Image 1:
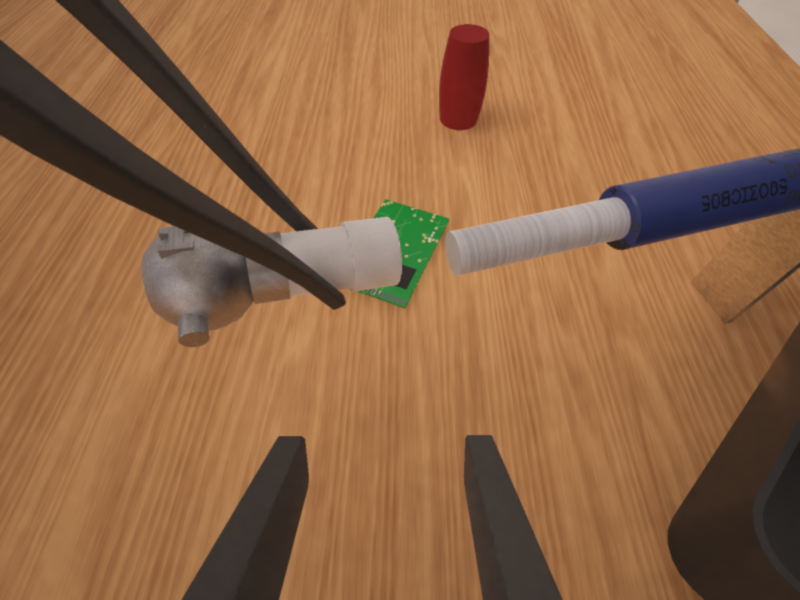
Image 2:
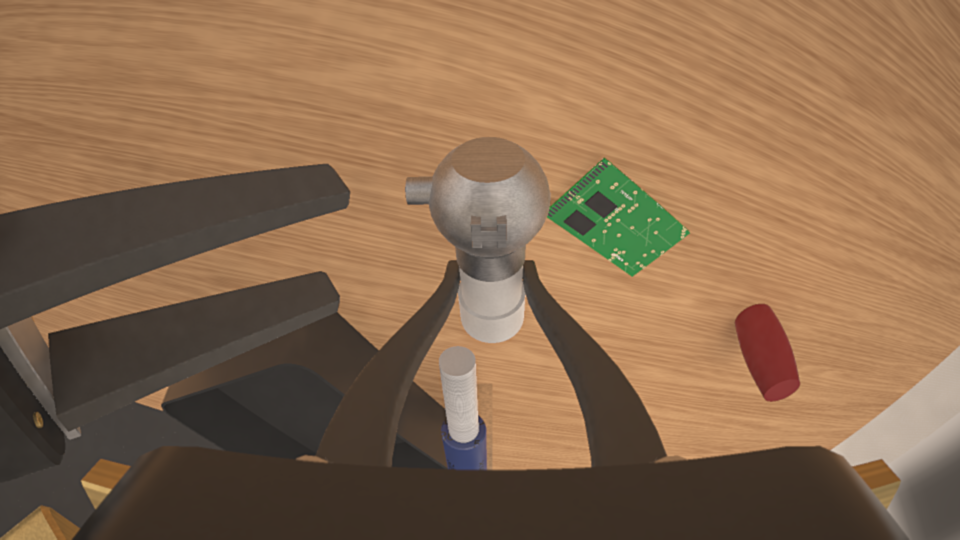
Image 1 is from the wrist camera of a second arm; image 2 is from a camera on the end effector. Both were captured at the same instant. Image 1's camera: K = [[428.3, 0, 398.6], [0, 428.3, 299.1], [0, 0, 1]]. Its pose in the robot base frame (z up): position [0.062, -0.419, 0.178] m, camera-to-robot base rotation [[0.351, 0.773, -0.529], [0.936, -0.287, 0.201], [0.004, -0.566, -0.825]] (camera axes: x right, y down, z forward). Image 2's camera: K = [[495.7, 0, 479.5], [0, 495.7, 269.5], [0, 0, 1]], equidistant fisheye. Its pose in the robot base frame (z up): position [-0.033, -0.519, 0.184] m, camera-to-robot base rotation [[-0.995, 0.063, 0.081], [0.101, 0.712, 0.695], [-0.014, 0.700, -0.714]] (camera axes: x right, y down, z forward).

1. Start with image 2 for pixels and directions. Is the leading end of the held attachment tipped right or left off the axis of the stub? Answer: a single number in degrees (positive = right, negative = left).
1
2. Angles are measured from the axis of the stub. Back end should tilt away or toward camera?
away
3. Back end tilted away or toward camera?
toward
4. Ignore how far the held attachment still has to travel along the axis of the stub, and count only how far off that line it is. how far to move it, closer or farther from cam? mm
closer, 7.3 mm
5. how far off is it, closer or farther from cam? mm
farther, 7.3 mm
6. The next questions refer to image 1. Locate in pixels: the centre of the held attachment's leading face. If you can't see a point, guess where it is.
[391, 251]
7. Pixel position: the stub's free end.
[452, 254]
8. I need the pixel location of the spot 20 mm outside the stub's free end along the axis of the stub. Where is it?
[386, 268]
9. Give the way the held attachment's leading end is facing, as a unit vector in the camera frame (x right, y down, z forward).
[0.95, -0.16, 0.27]
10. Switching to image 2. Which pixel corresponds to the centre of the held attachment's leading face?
[492, 316]
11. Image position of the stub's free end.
[457, 360]
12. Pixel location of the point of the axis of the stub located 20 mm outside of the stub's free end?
[453, 325]
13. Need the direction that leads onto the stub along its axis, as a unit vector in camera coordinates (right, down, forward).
[0.02, 0.71, 0.70]
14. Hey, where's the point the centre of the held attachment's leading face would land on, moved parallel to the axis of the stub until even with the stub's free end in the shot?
[492, 342]
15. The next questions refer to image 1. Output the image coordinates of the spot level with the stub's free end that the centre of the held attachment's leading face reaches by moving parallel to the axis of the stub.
[437, 241]
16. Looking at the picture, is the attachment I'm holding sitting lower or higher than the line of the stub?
higher
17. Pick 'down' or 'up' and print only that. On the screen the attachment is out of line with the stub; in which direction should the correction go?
down
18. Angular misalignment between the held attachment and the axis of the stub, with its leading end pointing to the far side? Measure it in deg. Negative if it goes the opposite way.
6
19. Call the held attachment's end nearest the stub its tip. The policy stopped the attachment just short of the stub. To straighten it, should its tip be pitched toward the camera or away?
Its tip should be pitched toward the camera.
